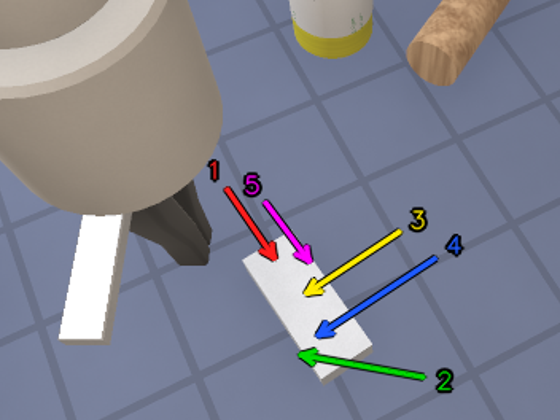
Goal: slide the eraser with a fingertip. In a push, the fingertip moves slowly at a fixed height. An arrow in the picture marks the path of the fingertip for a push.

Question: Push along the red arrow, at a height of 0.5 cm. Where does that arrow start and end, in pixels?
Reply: From [227, 189] to [273, 257]

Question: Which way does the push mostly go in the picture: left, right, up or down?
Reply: down

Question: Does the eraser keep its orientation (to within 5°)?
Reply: Yes
